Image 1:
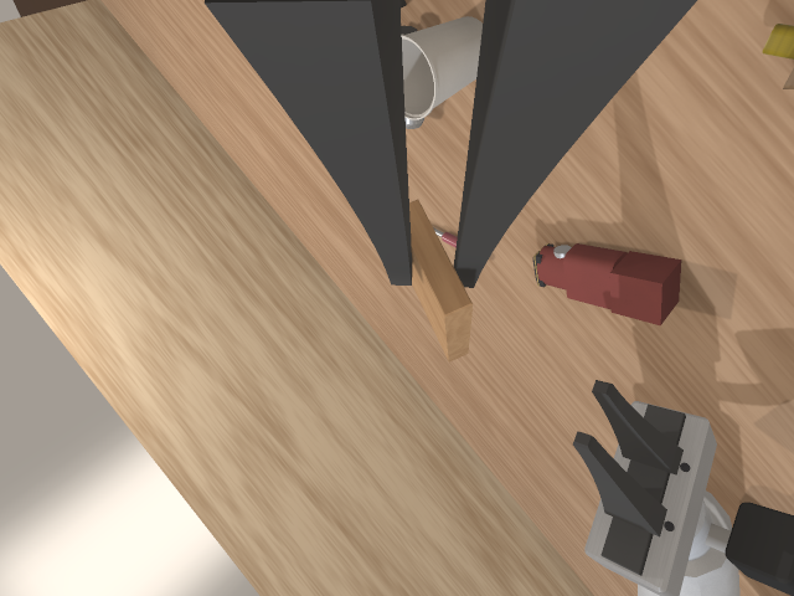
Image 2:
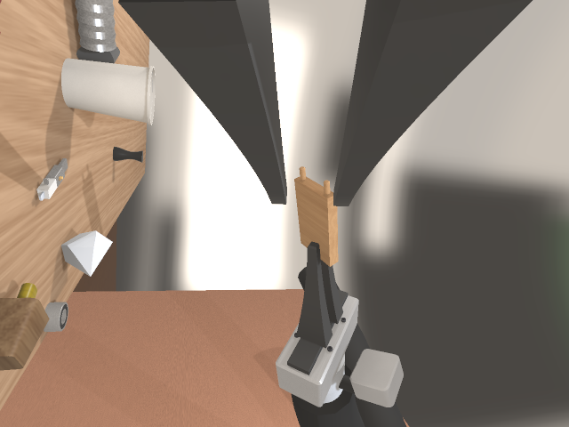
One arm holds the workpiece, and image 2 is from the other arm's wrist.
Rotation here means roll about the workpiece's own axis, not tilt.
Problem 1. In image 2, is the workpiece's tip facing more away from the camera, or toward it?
toward
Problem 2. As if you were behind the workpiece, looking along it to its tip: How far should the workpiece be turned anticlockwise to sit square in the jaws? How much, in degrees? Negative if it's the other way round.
-26
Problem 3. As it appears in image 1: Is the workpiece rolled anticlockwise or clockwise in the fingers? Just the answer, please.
anticlockwise
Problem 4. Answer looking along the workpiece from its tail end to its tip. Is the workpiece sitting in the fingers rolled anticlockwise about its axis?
yes
